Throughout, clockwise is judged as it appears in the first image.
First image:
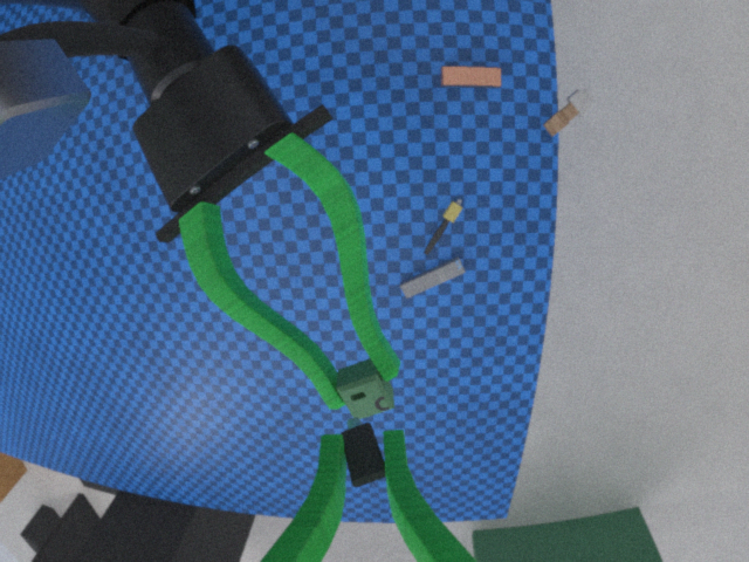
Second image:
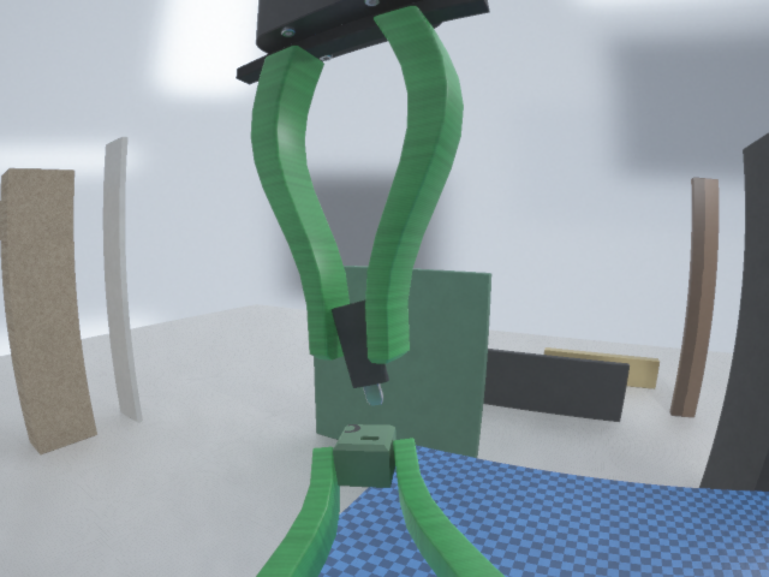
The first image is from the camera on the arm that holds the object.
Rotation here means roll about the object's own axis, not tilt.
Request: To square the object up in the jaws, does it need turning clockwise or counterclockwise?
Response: clockwise
